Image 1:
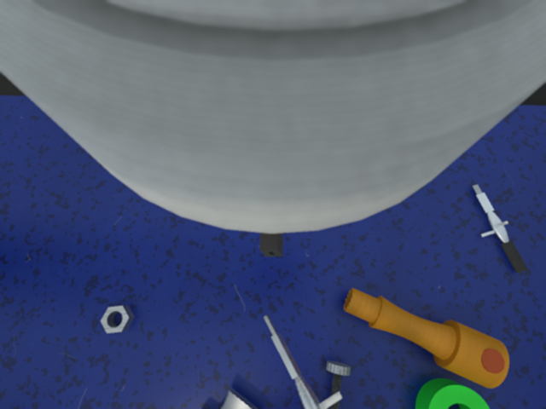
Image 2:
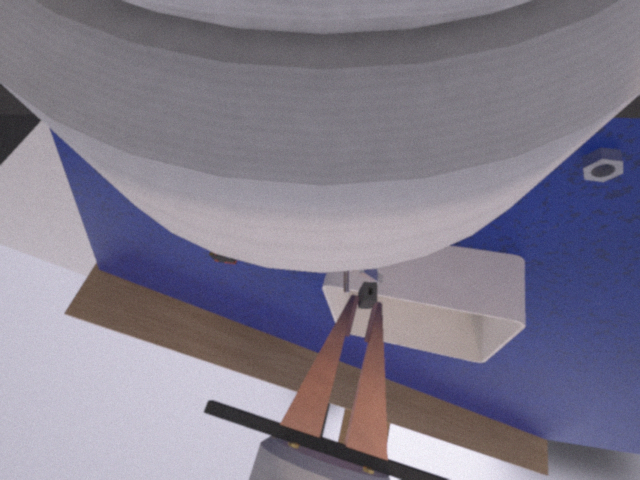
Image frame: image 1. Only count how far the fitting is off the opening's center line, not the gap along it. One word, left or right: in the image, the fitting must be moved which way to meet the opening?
right
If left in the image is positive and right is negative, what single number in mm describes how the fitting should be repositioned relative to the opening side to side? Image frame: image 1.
-1.2 mm
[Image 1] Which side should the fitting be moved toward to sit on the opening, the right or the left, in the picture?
right
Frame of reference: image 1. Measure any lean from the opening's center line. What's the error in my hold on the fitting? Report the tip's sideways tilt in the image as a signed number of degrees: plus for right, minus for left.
-30°
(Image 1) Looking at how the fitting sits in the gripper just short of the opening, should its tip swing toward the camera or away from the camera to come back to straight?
Its tip should swing 8° toward the camera.
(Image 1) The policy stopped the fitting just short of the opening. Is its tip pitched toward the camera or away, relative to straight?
Its tip is pitched away from the camera.
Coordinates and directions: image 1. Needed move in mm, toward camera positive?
1.0 mm
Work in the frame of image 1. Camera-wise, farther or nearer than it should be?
Farther
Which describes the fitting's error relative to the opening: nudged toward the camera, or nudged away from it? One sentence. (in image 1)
It's nudged away from the camera.
